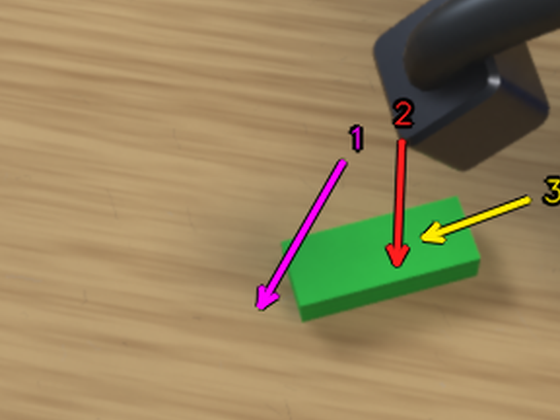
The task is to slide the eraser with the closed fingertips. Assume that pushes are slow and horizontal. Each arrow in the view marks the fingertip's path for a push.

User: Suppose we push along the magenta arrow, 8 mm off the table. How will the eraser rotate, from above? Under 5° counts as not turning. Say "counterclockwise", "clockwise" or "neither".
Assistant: counterclockwise
